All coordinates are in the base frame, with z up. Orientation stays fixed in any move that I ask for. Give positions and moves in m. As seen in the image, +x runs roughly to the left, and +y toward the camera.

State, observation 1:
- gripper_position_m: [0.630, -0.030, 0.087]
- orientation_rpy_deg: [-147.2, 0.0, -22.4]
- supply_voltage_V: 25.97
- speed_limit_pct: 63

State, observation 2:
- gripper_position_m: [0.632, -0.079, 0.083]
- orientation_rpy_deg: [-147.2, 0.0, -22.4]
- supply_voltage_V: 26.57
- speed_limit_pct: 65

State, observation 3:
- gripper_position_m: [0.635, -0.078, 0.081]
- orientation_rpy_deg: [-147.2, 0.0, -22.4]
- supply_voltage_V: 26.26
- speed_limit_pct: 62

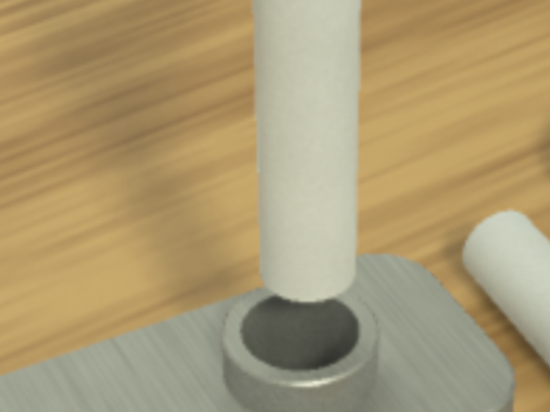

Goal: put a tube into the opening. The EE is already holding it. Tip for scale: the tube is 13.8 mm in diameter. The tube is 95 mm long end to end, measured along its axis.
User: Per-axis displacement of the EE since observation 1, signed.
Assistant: [0.005, -0.048, -0.006]
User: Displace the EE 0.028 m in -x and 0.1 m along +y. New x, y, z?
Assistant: [0.607, 0.022, 0.081]
